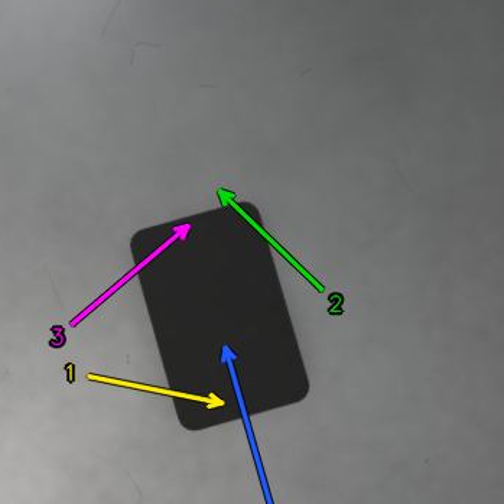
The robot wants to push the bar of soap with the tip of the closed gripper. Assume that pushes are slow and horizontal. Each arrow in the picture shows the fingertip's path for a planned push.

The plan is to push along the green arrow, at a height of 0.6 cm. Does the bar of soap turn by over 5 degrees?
Yes
